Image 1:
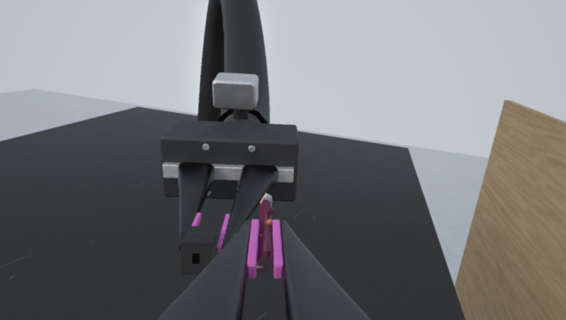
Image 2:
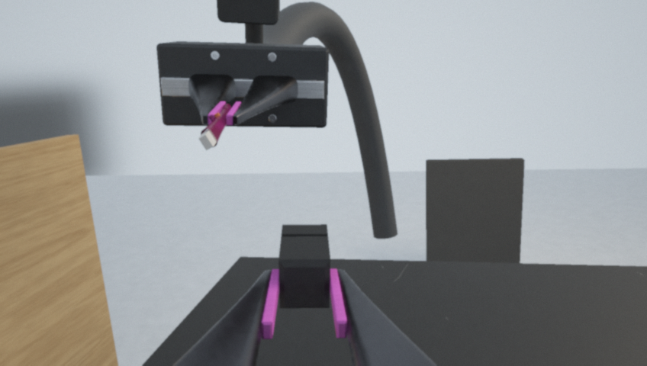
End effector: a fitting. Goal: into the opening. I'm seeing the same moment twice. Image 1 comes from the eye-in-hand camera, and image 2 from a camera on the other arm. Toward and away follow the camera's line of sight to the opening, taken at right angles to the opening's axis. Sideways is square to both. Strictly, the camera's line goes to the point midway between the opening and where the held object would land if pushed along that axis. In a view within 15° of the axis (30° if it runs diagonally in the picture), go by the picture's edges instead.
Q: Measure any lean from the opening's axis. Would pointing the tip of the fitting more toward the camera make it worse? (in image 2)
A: Yes
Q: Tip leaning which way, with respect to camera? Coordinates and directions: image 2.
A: Toward the camera.
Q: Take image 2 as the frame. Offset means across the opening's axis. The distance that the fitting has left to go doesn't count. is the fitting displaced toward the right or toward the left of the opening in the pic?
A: toward the left
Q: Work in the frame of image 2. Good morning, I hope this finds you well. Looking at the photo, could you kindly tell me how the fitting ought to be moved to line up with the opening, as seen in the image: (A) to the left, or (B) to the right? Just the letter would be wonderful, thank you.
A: B
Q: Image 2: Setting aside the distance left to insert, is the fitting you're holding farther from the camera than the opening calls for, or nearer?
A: Nearer
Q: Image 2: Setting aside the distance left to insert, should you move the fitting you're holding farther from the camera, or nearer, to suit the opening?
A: Farther
